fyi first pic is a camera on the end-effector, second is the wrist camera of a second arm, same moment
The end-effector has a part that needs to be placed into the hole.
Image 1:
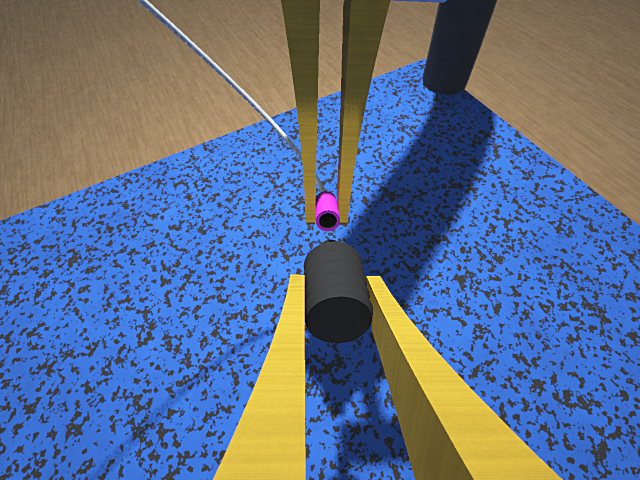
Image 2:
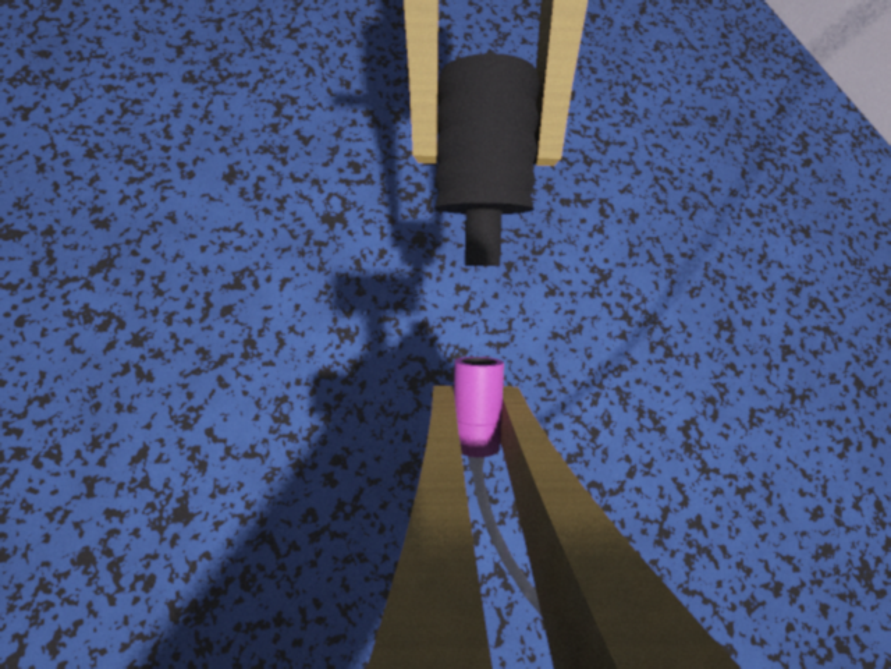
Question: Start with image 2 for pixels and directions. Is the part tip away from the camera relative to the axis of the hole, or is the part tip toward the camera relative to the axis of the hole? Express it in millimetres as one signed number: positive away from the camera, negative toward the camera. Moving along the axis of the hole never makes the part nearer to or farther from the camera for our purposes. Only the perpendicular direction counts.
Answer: 0.0
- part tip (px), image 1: (330, 247)
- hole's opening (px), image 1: (327, 221)
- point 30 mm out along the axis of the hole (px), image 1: (331, 254)
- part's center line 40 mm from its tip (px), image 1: (337, 310)
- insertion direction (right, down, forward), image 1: [-0.03, -0.55, 0.84]
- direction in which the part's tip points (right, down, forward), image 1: [-0.03, -0.55, 0.84]
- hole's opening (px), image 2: (479, 361)
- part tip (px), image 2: (482, 266)
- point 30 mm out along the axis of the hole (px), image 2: (482, 244)
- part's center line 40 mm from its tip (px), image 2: (487, 97)
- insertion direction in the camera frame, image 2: [-0.02, 0.99, 0.15]
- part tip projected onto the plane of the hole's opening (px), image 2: (479, 361)
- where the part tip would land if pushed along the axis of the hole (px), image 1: (327, 220)
